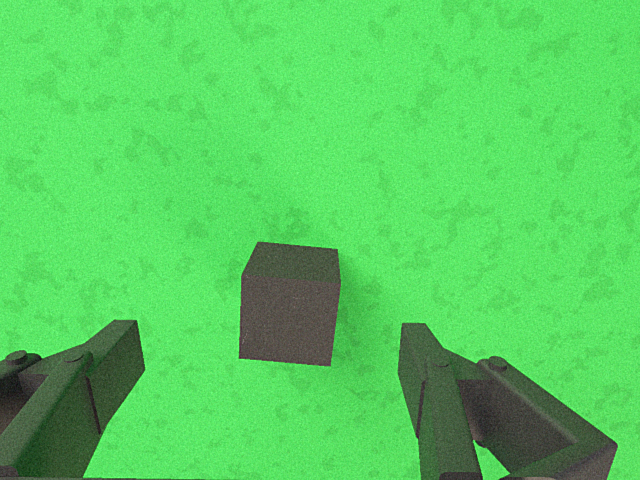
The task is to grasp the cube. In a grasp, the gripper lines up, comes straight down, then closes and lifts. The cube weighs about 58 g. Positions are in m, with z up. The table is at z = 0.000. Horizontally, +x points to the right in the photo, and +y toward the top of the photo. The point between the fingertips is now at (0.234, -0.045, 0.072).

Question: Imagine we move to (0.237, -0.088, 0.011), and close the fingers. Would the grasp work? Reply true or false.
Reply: false
